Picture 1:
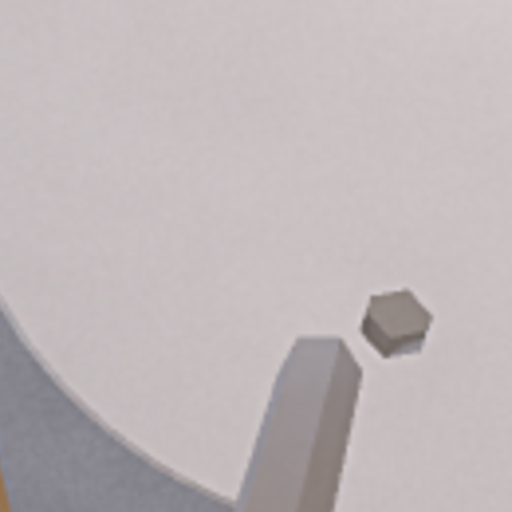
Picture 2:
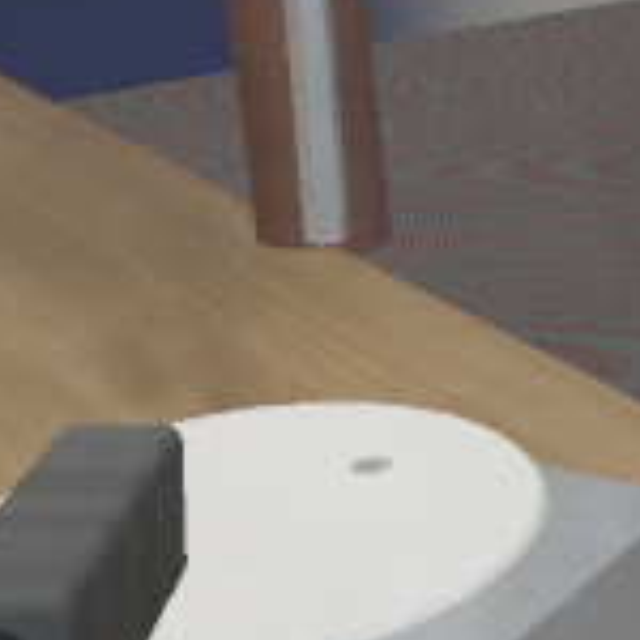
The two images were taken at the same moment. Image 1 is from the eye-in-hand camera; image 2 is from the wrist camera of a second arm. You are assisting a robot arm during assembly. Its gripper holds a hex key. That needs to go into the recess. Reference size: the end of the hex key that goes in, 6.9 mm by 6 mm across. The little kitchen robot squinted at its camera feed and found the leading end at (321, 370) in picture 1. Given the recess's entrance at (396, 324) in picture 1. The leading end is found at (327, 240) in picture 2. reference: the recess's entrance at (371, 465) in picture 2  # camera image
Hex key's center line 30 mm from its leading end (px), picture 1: (286, 501)
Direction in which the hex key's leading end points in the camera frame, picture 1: [-0.06, -0.24, 0.97]
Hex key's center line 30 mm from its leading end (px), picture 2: (311, 48)
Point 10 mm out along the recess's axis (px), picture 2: (365, 408)
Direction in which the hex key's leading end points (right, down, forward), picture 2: [0.05, 0.98, 0.21]
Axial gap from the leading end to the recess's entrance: 41.2 mm
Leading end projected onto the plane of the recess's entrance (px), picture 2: (355, 483)
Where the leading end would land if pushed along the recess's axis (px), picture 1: (362, 261)
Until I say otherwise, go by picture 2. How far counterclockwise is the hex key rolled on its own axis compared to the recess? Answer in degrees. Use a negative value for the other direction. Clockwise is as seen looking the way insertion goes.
-10.4
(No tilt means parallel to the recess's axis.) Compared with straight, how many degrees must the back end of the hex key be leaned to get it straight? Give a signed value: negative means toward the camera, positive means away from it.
-2.4°
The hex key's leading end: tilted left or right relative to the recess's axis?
Left
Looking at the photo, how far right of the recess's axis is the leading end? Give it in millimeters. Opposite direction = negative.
-3.0
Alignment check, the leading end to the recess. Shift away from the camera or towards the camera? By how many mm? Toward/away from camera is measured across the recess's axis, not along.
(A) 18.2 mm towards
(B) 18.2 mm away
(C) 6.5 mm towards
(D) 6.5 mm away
D
